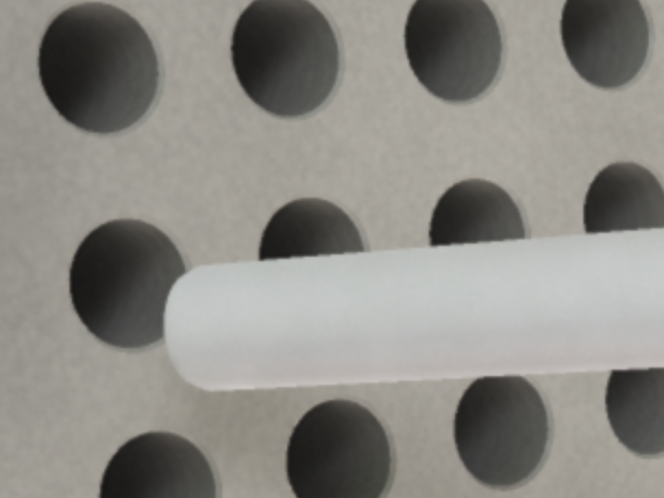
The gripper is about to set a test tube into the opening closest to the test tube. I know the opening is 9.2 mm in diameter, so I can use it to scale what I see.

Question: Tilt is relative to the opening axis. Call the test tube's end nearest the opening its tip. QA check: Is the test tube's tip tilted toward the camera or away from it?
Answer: The tip is tilted 28.8° toward the camera.
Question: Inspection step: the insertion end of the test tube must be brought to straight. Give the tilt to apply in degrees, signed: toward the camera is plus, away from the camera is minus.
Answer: -28.8°
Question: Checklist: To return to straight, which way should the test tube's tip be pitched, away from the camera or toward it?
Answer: The tip should be pitched 28.8° away from the camera.
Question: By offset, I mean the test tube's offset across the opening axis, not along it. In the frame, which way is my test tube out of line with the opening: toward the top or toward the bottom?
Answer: bottom
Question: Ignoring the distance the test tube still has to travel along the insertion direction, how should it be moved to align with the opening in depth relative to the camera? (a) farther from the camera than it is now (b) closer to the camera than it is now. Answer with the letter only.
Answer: a
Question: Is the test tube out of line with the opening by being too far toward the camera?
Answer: Yes
